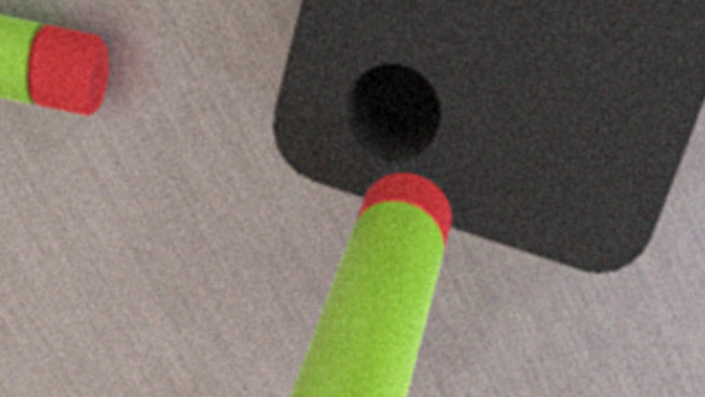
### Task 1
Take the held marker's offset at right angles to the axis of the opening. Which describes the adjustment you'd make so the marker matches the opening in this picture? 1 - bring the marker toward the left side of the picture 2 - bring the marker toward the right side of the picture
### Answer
1
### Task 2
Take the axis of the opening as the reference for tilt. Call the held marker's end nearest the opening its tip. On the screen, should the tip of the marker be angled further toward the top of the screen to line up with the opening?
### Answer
No
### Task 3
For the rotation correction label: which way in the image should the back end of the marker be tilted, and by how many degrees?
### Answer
Right, 3.6°
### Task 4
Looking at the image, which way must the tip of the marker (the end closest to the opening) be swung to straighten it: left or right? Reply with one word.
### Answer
left
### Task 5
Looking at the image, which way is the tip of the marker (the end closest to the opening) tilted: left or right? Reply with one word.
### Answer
right
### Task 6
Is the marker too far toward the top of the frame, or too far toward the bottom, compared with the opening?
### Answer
Too far toward the bottom
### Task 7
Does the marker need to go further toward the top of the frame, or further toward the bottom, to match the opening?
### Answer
Further toward the top
